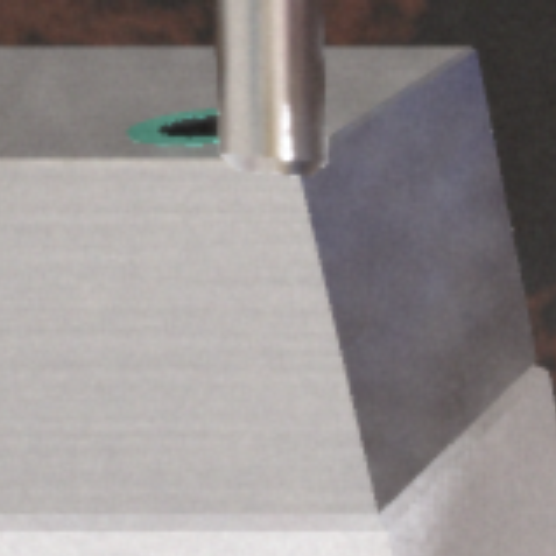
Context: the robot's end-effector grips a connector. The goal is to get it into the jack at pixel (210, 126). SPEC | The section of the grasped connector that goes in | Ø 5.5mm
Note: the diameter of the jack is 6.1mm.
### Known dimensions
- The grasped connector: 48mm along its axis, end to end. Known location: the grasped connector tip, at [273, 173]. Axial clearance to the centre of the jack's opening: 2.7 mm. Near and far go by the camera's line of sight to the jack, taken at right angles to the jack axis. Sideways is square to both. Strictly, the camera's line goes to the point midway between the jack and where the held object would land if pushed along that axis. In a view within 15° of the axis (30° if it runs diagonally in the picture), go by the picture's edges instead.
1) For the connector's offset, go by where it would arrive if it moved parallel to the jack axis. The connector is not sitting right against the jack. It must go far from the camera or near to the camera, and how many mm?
Far from the camera, by 26.3 mm.

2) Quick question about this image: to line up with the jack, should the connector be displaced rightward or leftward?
It should be displaced leftward.

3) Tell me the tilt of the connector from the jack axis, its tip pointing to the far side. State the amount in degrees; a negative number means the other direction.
-14

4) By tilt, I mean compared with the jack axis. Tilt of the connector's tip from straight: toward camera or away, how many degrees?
Toward, 14°

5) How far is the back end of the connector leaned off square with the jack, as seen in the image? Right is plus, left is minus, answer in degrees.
12°

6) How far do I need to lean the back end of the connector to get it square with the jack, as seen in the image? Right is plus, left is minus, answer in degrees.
-12°

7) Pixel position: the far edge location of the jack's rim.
[207, 115]

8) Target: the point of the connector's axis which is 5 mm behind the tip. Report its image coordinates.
[271, 80]

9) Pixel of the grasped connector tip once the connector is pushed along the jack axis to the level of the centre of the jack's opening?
[285, 222]
